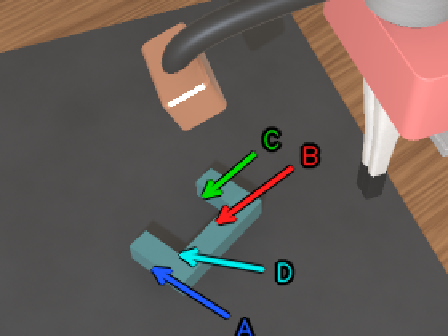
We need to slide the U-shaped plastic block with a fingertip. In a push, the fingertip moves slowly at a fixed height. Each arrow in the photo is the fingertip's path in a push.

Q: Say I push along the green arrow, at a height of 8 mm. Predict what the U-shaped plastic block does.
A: It slides, and turns counterclockwise by about 10° (seen from above).
